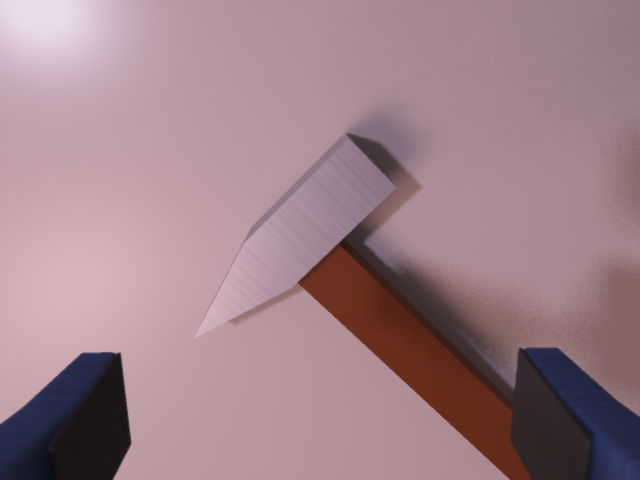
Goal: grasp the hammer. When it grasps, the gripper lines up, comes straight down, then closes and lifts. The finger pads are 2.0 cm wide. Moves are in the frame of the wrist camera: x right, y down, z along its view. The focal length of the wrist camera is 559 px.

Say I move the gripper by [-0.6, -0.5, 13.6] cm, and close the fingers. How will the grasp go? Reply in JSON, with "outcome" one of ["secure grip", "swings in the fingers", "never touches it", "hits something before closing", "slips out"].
{"outcome": "hits something before closing"}

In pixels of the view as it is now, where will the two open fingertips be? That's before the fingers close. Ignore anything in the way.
[221, 298] and [392, 296]

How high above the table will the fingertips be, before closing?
0.6 cm
